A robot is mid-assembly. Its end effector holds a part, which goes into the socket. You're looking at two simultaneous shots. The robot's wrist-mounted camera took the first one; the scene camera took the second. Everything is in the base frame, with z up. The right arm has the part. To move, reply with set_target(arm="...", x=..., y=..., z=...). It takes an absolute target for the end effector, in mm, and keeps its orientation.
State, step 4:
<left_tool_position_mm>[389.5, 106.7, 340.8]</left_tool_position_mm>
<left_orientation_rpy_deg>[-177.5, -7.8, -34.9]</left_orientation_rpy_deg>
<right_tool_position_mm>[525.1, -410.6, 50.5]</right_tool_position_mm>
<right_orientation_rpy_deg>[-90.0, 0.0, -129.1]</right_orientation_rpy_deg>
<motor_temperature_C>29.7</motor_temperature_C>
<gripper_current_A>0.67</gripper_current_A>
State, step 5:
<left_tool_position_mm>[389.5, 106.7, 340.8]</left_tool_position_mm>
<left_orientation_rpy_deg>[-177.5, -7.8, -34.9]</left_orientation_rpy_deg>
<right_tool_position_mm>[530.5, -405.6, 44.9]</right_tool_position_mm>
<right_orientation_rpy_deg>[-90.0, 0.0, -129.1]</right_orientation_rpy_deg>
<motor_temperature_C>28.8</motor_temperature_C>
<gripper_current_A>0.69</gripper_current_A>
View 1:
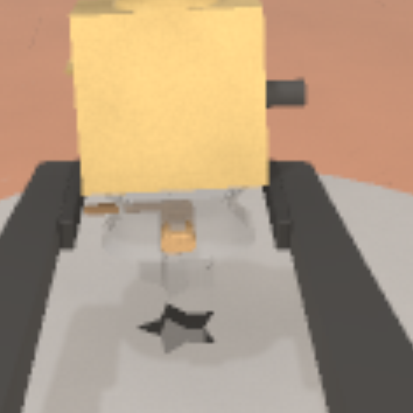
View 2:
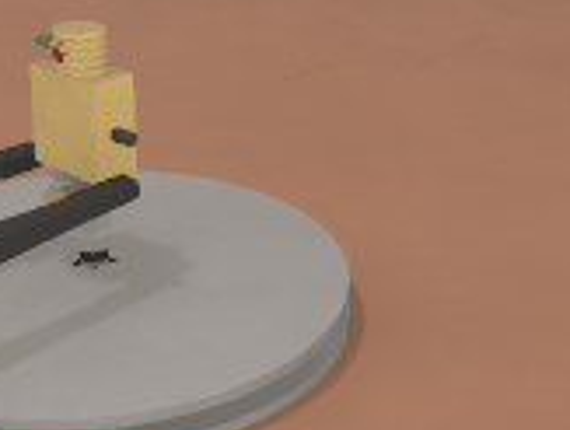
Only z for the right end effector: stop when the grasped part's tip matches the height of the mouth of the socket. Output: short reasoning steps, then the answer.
Now at [530.5, -405.6, 44.9]
Move by [0.0, 0.0, -11.6]
x: 530.5 + 0.0 = 530.5
y: -405.6 + 0.0 = -405.6
z: 44.9 - 11.6 = 33.3
=> set_target(arm="right", x=530.5, y=-405.6, z=33.3)
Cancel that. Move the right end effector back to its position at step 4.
set_target(arm="right", x=525.1, y=-410.6, z=50.5)
